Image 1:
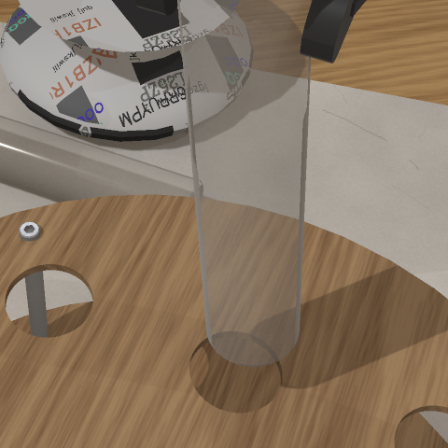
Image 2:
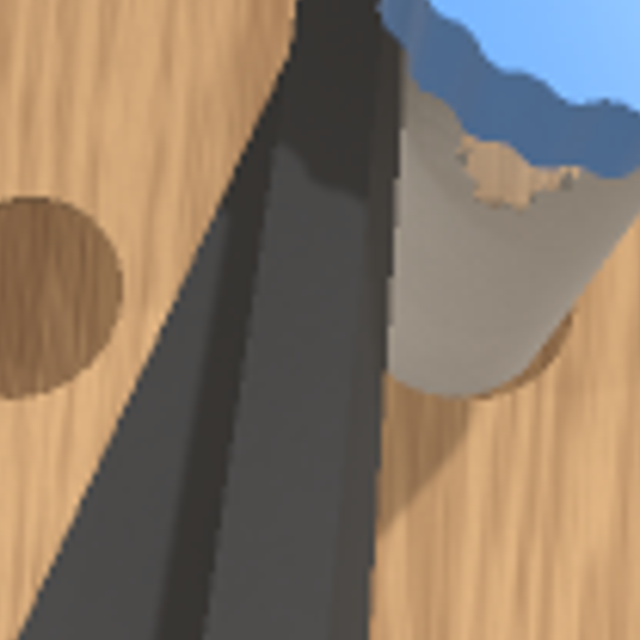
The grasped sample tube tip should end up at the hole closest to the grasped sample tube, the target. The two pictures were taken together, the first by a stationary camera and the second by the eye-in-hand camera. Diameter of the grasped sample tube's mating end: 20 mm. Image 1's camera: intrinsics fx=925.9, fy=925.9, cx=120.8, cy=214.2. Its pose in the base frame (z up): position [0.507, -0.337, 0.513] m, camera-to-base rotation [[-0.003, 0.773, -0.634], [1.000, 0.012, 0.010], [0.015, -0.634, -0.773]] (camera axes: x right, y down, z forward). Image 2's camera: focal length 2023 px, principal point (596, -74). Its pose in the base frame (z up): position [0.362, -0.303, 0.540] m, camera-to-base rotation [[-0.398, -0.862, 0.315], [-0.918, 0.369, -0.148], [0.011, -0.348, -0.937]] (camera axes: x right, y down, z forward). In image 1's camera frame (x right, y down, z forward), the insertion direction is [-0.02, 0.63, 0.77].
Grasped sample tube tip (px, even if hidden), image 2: (453, 294)
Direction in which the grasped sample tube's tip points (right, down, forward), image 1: [0.12, 0.66, 0.74]
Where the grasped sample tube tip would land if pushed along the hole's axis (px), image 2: (461, 319)
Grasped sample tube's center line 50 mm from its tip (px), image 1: (248, 169)
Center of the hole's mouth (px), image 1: (235, 370)
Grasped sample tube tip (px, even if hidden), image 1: (252, 329)
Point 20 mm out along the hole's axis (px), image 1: (246, 323)
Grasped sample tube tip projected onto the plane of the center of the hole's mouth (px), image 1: (244, 364)

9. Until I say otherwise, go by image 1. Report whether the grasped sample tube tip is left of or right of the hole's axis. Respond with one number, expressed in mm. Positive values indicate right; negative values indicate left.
2
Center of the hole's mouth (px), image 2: (474, 297)
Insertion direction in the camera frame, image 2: [-0.01, 0.35, 0.94]

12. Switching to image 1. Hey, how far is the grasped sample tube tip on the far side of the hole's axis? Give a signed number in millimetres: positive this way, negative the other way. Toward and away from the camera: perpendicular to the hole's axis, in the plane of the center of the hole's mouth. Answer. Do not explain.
2

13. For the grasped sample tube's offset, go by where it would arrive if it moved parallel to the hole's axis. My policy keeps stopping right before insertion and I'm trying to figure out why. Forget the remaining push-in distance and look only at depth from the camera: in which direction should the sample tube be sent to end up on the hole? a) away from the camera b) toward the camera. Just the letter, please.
b

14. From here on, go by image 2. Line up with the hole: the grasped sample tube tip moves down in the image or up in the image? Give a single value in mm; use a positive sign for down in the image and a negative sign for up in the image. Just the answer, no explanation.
-2

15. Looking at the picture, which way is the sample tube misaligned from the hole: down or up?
Down

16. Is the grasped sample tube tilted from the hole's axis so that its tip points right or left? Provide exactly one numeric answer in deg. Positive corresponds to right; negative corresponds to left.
-8
